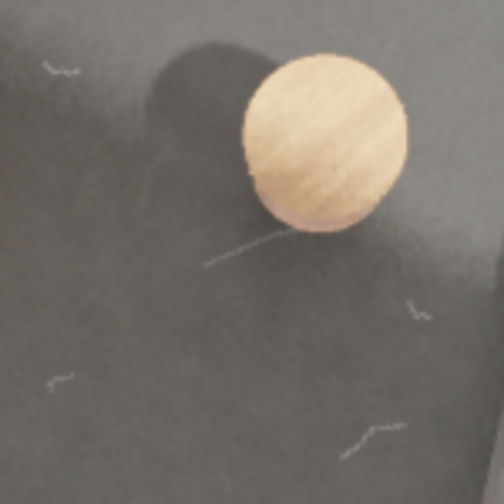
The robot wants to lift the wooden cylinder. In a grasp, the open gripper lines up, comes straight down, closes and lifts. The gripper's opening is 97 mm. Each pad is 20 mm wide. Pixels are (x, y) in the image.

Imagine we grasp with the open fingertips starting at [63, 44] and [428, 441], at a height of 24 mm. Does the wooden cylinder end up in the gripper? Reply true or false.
false
